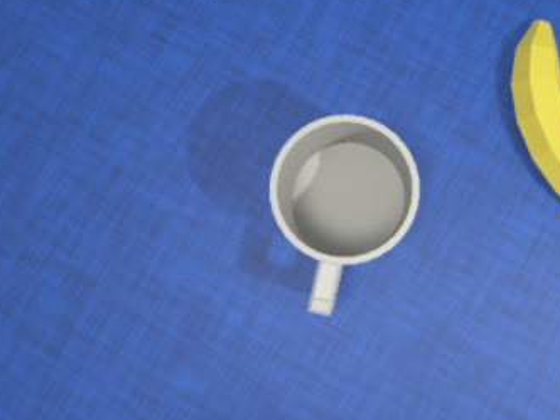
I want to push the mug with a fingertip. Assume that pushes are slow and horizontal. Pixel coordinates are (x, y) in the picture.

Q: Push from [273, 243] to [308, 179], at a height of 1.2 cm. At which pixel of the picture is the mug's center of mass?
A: [345, 204]

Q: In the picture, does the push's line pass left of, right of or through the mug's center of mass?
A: Left of it

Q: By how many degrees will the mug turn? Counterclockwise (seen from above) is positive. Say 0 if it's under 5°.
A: -29
